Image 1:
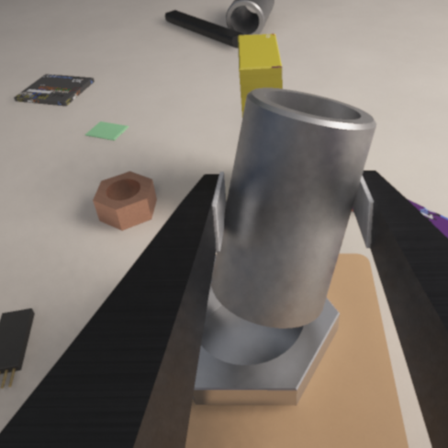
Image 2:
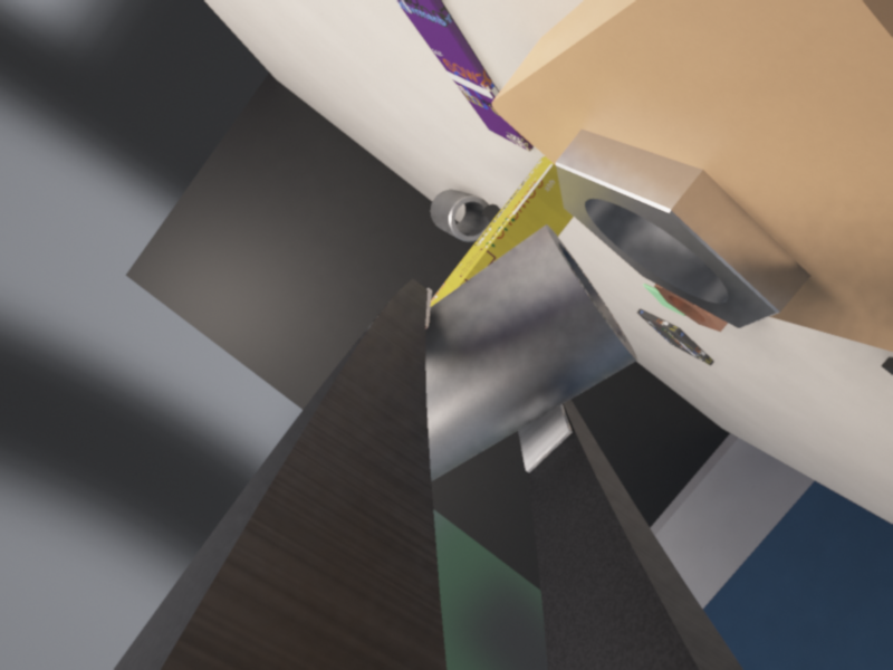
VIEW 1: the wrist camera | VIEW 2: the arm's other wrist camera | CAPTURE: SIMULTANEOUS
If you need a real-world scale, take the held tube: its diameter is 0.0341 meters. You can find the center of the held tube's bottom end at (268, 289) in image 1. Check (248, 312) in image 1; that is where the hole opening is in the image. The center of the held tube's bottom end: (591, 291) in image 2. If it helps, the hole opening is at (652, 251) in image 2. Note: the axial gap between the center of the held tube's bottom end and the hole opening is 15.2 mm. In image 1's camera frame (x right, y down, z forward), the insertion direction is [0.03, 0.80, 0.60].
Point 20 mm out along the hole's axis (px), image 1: (245, 270)
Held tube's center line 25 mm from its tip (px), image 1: (286, 214)
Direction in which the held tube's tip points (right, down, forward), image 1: [-0.20, 0.92, 0.33]
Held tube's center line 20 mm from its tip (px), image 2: (513, 341)
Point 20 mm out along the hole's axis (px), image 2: (594, 324)
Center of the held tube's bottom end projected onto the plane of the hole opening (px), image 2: (638, 233)
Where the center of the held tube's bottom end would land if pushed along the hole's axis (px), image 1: (269, 320)
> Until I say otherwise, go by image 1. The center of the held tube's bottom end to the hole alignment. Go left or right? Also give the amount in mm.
6 mm left
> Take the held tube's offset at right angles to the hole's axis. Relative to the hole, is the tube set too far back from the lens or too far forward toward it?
Too far forward toward the lens, 4 mm.
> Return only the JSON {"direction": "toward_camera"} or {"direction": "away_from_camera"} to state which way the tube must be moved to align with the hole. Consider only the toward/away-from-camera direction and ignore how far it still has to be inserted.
{"direction": "away_from_camera"}
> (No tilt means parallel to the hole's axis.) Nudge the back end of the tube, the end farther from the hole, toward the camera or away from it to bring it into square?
Toward the camera
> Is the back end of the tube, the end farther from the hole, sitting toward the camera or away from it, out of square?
Away from it
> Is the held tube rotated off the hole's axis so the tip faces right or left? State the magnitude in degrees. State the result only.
14° left
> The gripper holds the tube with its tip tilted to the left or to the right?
The tip is tilted to the left.
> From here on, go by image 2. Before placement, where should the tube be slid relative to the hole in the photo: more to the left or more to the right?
It should be slid more to the right.
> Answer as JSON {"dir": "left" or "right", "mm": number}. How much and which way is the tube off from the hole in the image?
{"dir": "left", "mm": 5}
